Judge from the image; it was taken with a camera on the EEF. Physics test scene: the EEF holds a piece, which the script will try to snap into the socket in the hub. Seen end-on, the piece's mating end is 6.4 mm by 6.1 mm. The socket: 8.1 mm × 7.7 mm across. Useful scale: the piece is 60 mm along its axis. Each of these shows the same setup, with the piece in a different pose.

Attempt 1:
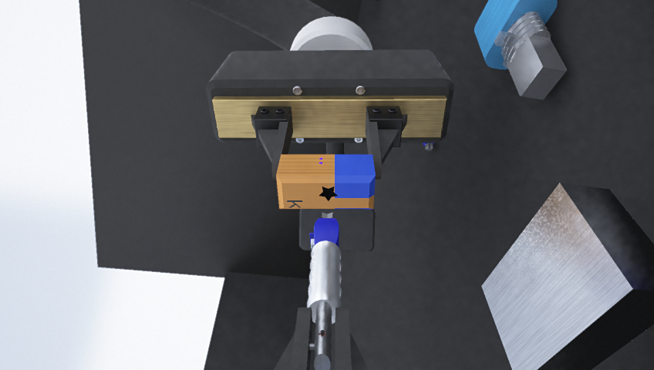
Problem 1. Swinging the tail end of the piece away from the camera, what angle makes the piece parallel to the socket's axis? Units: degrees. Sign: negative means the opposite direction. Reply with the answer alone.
0
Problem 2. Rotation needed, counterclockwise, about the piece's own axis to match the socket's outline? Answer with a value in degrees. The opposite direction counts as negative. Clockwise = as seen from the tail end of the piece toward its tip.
0
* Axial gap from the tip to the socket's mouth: 16.0 mm

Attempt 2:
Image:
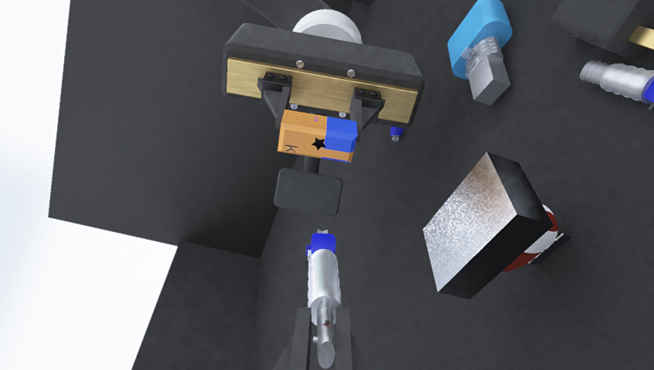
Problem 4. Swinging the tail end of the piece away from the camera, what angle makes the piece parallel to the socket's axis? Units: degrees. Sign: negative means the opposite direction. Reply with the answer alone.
+11
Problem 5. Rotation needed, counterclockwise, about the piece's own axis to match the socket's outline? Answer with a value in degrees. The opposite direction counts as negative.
-6
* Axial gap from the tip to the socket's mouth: 69.7 mm
